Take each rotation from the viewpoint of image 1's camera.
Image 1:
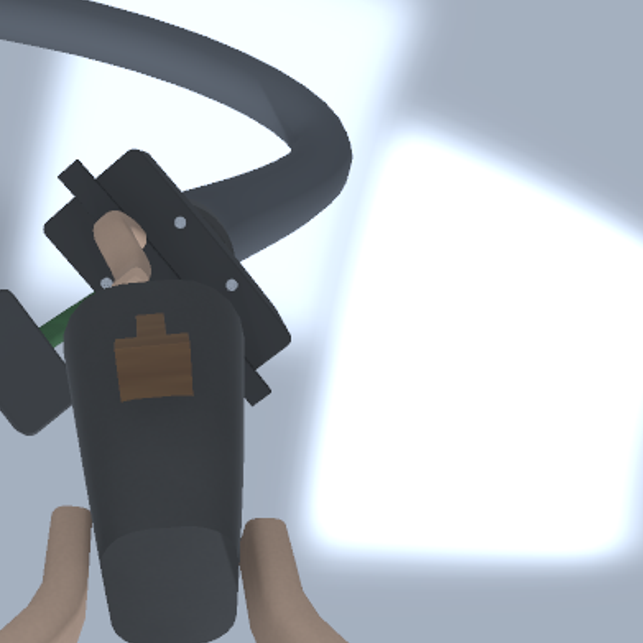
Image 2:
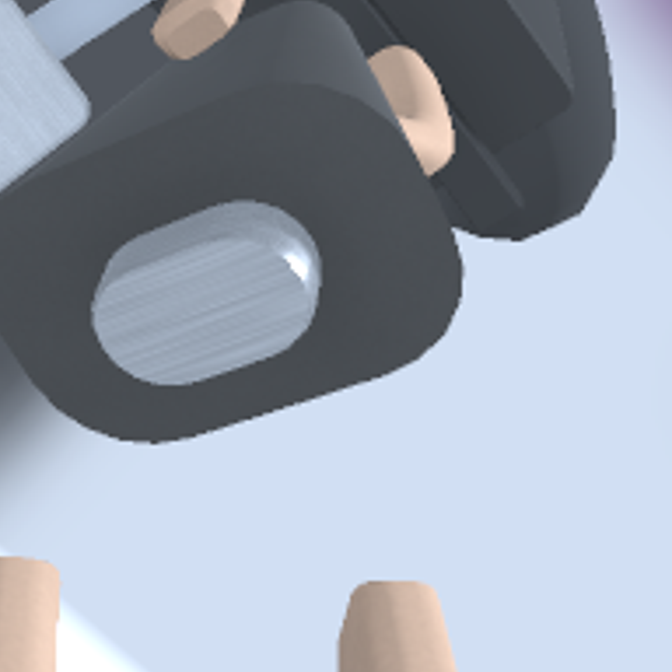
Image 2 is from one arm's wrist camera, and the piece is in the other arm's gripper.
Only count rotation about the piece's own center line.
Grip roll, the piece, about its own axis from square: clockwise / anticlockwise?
anticlockwise

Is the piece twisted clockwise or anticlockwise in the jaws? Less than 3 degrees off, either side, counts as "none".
anticlockwise

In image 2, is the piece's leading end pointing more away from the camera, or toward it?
toward
